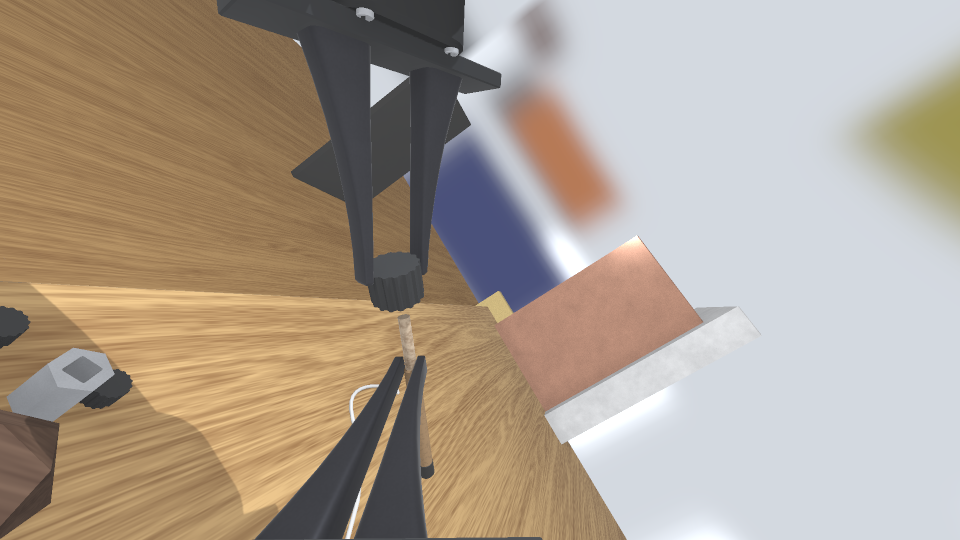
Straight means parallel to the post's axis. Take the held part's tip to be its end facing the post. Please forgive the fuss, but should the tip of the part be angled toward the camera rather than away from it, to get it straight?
Yes

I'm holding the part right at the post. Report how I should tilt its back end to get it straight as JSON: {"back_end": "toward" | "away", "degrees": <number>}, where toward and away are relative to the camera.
{"back_end": "away", "degrees": 13}

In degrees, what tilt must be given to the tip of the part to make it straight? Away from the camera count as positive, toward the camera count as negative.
-13°

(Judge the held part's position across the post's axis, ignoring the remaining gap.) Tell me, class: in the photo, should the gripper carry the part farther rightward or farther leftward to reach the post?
It should carry it farther rightward.

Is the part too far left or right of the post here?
left

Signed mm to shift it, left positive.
-0.9 mm
